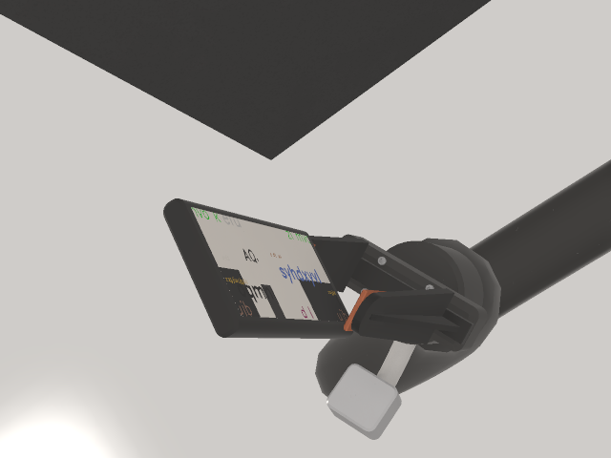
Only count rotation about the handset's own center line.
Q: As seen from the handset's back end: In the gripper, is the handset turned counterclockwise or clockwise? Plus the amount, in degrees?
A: Counterclockwise, 31°
